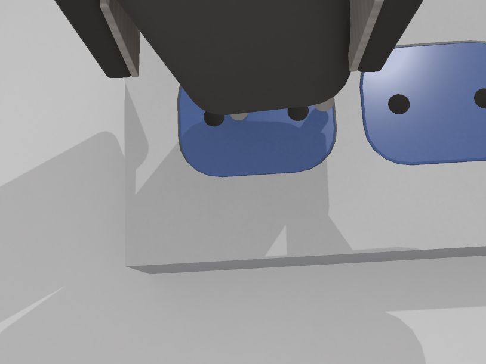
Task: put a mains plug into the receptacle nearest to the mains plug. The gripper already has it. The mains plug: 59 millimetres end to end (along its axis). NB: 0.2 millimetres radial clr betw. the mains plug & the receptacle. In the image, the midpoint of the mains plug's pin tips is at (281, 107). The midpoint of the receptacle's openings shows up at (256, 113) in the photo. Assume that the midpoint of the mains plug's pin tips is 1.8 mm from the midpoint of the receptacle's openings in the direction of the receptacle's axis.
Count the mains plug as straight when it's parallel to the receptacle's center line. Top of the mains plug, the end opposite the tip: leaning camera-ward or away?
Away
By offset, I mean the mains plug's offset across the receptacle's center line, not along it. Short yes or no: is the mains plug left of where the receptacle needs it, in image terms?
No
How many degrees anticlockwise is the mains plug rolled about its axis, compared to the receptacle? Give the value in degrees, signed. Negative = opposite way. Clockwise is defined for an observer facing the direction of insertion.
-1
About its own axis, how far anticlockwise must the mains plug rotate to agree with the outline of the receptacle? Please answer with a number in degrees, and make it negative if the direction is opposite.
+1
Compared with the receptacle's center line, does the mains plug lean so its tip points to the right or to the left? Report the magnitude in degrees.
right, 8°
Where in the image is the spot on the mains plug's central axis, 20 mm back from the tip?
(265, 64)
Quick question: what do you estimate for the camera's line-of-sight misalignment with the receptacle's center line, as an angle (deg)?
22°
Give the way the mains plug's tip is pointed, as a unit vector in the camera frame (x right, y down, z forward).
[0.19, 0.21, 0.96]
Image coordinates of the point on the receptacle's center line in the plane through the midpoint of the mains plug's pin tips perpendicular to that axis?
(255, 110)
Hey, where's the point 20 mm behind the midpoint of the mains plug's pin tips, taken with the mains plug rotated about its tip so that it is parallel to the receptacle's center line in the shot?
(280, 65)
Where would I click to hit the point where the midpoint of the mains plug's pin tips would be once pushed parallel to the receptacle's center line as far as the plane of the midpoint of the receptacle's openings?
(281, 110)
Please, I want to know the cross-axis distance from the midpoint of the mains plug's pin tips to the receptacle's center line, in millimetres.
5.8 mm
